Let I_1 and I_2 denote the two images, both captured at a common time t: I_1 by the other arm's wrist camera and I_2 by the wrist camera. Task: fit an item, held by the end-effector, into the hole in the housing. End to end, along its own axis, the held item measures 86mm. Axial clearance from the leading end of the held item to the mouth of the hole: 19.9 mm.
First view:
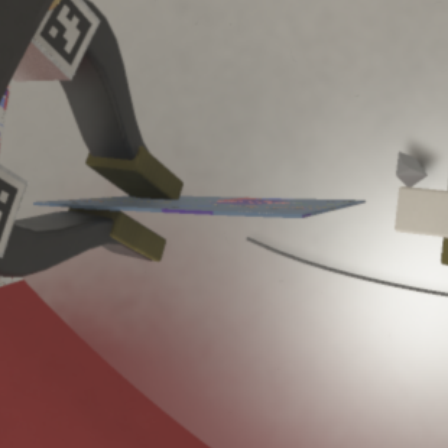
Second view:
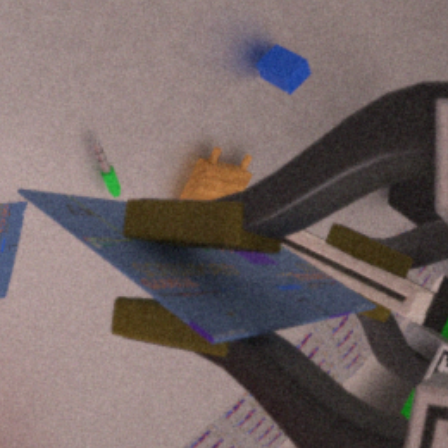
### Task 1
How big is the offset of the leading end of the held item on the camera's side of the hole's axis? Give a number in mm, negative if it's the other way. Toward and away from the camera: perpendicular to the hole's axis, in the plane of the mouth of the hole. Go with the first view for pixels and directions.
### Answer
-2.2
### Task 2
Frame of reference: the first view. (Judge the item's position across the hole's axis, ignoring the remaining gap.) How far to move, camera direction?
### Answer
2.2 mm toward the camera.
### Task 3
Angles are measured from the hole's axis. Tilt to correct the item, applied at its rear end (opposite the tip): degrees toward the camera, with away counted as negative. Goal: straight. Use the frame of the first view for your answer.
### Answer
2°
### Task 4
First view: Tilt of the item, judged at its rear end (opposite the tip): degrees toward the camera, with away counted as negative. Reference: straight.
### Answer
-2°
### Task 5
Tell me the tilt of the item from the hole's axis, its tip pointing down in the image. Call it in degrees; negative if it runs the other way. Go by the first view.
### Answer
-5
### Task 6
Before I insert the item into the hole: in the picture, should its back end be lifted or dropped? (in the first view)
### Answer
Lifted
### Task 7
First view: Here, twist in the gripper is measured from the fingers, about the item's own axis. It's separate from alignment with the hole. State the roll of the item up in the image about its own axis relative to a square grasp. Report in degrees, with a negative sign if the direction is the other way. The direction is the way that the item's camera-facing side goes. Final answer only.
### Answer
-25
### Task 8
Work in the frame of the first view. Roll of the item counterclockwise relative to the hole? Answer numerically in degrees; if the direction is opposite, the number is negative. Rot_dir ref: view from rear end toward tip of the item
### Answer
-5
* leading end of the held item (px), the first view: [340, 207]
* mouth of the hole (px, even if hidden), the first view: [416, 210]
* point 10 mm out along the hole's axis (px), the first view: [376, 206]
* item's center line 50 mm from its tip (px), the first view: [179, 202]
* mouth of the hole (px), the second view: [328, 262]
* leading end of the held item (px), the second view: [300, 258]
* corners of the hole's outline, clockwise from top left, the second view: [260, 226], [405, 296], [402, 302], [258, 232]
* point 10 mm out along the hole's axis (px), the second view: [318, 260]
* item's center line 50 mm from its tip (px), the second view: [210, 257]
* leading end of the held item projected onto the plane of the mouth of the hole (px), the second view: [321, 263]
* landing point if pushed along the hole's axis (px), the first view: [416, 215]
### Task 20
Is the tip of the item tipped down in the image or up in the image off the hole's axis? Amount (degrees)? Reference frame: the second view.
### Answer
up, 5°
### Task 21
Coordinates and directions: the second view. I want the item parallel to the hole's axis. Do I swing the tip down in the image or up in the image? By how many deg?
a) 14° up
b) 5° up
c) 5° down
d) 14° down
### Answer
c
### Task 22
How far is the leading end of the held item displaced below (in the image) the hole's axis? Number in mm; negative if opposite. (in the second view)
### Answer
0.7
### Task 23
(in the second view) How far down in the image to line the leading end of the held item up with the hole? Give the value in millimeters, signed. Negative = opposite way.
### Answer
-0.7
